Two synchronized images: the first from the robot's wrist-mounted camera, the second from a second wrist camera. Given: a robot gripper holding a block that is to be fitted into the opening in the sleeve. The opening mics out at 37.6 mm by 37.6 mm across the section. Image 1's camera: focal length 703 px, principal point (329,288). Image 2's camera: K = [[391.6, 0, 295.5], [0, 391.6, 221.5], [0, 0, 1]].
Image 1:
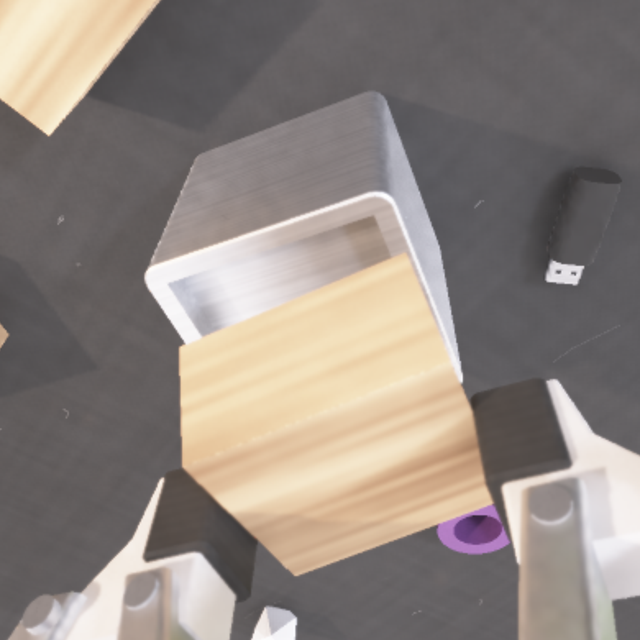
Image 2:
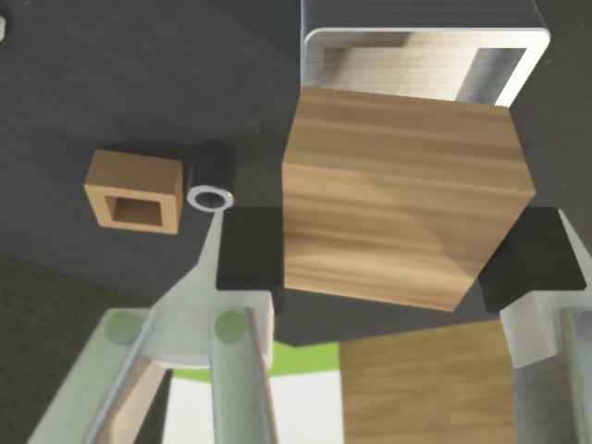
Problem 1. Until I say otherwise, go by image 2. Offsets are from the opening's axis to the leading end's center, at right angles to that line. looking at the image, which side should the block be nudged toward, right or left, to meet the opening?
right
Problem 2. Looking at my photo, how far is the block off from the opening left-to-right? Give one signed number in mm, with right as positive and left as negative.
-5.4 mm
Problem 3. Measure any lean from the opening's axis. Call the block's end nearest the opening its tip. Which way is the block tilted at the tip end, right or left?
Right
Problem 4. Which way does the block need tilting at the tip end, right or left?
Left
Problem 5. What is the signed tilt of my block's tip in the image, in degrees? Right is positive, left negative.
5°
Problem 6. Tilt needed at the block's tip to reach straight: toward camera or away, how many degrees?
Toward, 12°
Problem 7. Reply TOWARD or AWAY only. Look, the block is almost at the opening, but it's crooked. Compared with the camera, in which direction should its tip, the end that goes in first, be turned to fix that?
TOWARD
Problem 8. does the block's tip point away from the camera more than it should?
yes
